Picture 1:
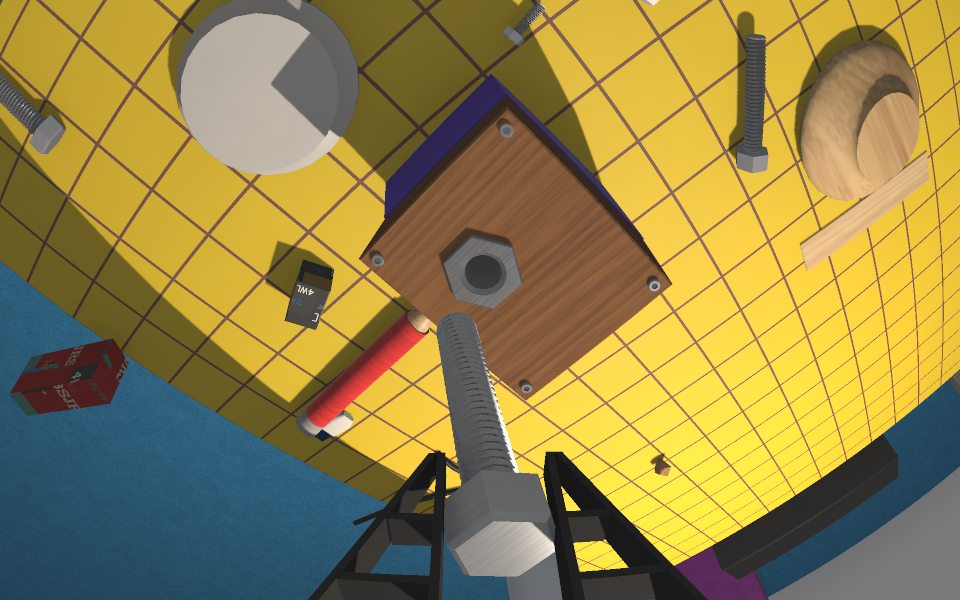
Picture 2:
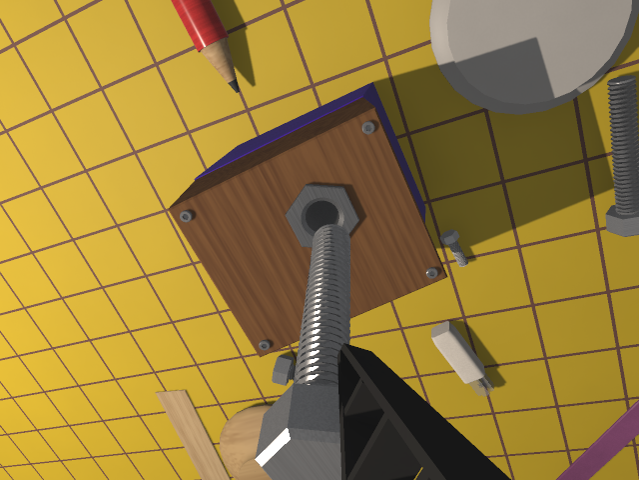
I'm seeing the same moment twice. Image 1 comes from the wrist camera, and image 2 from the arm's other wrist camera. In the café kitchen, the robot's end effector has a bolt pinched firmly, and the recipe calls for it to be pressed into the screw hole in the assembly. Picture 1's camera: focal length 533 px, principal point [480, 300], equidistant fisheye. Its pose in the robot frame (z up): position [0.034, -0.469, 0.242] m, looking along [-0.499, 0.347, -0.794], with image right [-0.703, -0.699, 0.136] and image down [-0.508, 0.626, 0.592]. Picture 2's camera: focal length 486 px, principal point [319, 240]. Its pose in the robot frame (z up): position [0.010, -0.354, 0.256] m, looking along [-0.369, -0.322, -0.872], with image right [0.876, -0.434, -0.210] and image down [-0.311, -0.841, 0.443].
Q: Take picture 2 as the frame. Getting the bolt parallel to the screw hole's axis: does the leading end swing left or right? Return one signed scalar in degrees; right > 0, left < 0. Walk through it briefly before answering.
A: Leading end at [332, 239]
50 mm back along its center line: [323, 353]
If it were straight, that would be at [340, 320]
The difference has a component of 19.7 px left
At about 4.52 px/mm, that's 19.7 / 4.52 = 4.4 mm
Its rear end leans asin(4.4 / 50) = 5° that way, so its leading end points right
So: -5

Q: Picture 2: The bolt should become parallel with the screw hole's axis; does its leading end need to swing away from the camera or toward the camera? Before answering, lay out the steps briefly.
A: If it were straight, the bolt would be seen about 21° from end-on
It's seen about 31° from end-on
Its rear end leans 31 - 21 = 10° away from the camera, so its leading end points toward the camera
So: away

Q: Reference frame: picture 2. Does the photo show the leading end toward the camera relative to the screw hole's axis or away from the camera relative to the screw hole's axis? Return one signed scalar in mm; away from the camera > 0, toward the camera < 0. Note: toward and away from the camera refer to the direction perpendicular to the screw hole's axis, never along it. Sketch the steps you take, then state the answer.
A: Picture 2: leading end at [332, 239], screw hole at [322, 218]
Picture 1: leading end at [456, 328], screw hole at [482, 274]
Let g be the gap along the axis, d the offset away from picture 2's camera, and s the offset to the right in picture 2
s ≈ 2.7 mm
In picture 2 it looks 6.8 mm out along the axis: 0.31 g + 0.95 d - 0.02 s = 6.8
In picture 1 it looks 16.6 mm out along the axis: 0.41 g - 0.45 d - 0.8 s = 16.6
Solving: g = 39.5 mm, d = -5.7 mm
So: -5.7
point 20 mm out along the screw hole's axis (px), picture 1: [480, 299]
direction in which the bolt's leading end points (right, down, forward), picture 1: [-0.15, -0.45, 0.88]
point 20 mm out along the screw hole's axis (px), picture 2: [323, 235]
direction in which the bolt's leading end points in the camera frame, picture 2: [0.06, -0.51, 0.86]
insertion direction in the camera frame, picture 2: [-0.01, -0.35, 0.94]
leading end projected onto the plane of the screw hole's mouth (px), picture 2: [328, 203]
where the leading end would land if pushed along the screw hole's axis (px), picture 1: [465, 273]

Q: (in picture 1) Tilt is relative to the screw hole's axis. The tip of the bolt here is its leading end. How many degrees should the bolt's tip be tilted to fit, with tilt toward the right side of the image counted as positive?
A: 11°

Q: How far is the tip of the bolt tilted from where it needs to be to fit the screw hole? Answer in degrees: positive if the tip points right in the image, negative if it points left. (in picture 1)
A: -11°
